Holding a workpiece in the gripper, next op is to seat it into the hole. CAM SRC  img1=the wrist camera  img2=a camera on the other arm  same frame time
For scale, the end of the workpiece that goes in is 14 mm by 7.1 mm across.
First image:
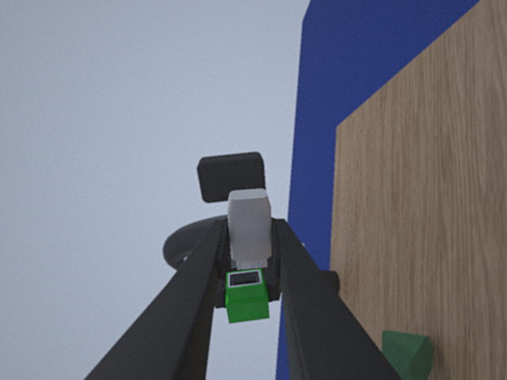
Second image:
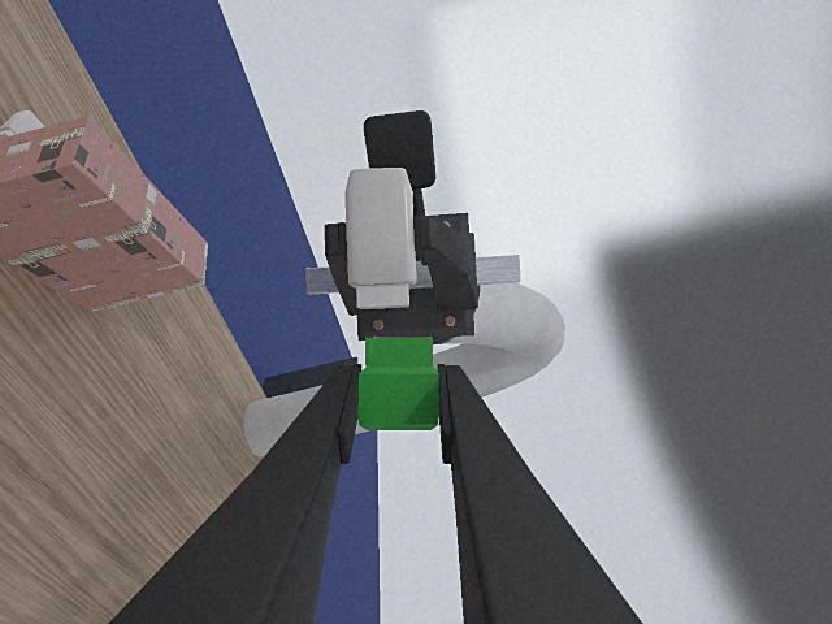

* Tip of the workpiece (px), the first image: (251, 263)
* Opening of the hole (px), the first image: (244, 278)
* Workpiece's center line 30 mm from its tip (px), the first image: (249, 209)
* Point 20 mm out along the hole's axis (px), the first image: (240, 245)
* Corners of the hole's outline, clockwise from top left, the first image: (229, 274), (258, 270), (260, 282), (229, 286)
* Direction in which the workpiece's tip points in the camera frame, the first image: [0.03, 0.90, 0.43]
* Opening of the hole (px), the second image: (399, 337)
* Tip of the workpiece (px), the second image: (384, 307)
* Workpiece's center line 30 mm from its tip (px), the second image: (379, 200)
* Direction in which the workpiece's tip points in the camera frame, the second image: [0.05, 1.00, -0.05]
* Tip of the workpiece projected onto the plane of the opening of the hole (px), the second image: (384, 337)
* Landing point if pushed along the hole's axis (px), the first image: (253, 276)
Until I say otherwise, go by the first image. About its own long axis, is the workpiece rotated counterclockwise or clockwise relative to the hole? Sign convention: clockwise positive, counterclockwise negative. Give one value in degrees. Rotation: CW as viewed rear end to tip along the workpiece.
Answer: -0.8
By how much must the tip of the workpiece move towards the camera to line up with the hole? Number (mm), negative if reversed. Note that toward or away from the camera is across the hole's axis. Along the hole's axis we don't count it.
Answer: +0.4
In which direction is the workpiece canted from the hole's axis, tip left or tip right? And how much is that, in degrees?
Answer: Left, 2.7°
